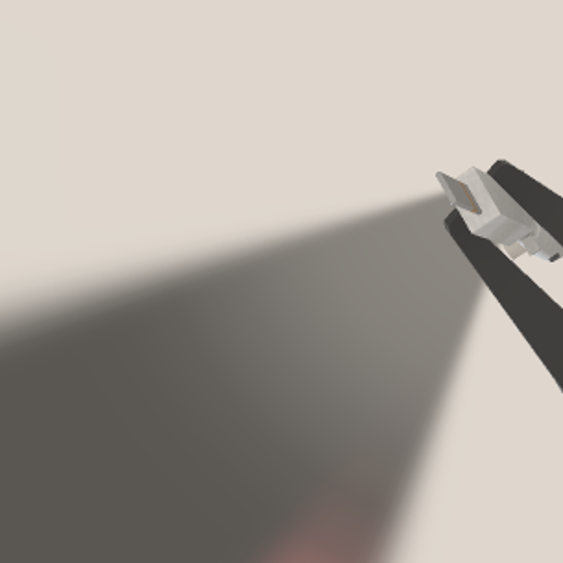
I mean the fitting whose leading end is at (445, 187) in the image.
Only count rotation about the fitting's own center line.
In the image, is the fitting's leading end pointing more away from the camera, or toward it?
toward
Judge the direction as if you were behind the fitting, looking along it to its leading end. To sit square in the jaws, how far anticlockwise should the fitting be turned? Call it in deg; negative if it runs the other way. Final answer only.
-15.9
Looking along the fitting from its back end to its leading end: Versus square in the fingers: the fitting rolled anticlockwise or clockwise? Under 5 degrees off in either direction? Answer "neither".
anticlockwise
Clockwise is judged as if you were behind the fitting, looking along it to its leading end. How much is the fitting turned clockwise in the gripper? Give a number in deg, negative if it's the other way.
-15.9
